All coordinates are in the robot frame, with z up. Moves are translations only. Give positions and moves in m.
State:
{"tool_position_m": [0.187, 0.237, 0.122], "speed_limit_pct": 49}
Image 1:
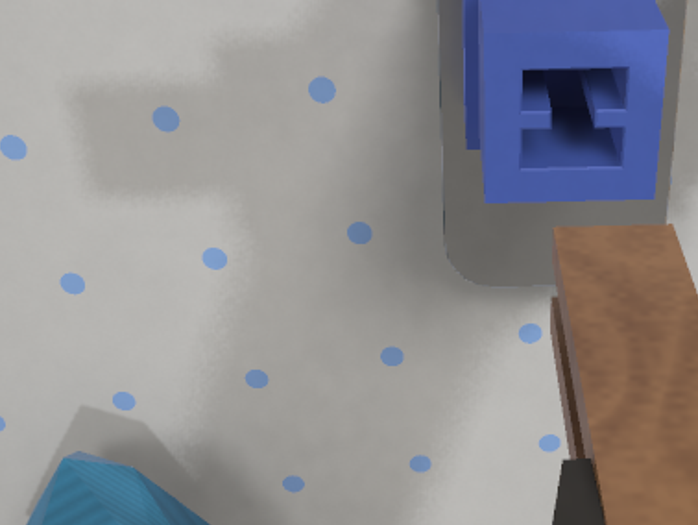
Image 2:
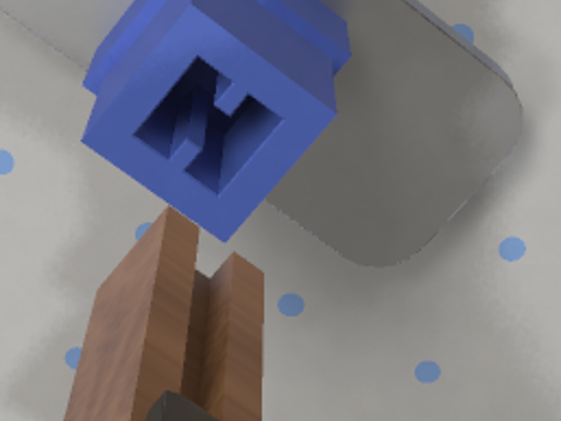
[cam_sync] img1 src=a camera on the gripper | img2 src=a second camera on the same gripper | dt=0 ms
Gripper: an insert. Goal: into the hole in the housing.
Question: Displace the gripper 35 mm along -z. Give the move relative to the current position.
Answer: [0.000, 0.000, -0.035]
